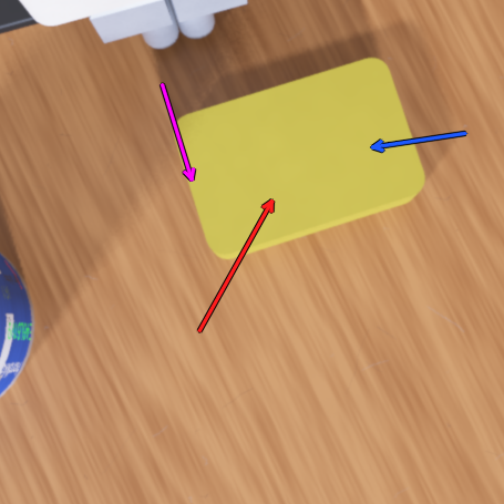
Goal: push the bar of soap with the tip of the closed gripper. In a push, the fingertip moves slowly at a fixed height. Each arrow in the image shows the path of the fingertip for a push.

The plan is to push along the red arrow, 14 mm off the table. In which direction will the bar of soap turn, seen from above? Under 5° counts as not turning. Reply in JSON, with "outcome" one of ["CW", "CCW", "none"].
{"outcome": "CW"}
